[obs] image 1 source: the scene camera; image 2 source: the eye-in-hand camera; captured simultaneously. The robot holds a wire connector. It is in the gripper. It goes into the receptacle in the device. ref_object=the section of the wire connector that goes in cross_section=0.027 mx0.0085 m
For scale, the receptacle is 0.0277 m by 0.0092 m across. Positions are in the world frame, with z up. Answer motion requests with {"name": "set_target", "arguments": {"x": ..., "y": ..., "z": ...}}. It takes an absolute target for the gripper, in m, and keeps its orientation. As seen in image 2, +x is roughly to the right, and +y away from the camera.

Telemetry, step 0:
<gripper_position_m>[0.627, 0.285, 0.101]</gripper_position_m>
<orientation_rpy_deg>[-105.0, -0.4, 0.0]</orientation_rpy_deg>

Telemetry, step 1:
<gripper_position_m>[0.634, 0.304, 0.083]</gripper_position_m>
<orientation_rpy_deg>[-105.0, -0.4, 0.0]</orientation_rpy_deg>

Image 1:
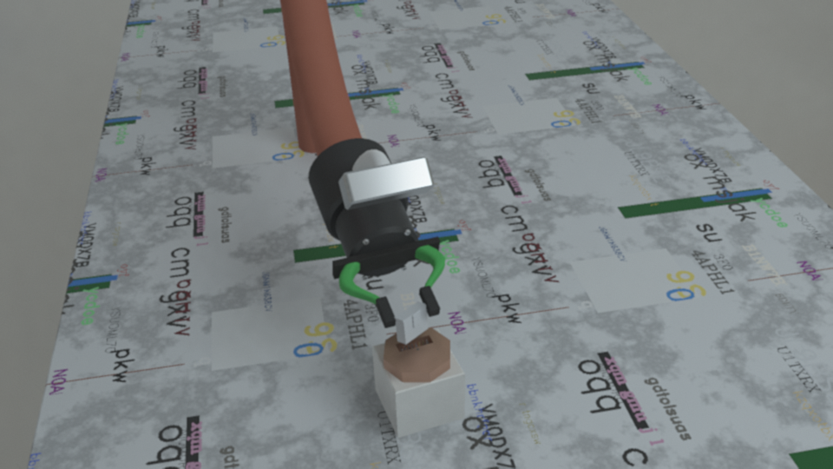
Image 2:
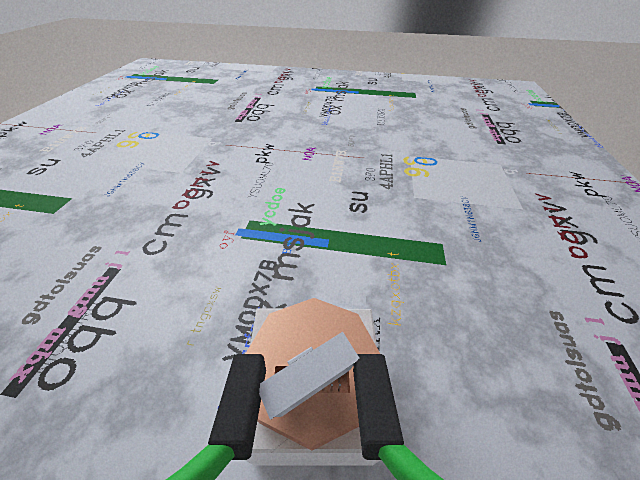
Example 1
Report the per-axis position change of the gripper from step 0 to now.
[0.007, 0.019, -0.018]
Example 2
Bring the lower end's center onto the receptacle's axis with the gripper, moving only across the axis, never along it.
{"name": "set_target", "arguments": {"x": 0.634, "y": 0.306, "z": 0.083}}
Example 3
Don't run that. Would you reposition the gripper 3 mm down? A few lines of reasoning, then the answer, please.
Now at [0.634, 0.304, 0.083]
Move by [0.000, 0.000, -0.003]
x: 0.634 + 0.000 = 0.634
y: 0.304 + 0.000 = 0.304
z: 0.083 - 0.003 = 0.080
So: {"name": "set_target", "arguments": {"x": 0.634, "y": 0.304, "z": 0.080}}
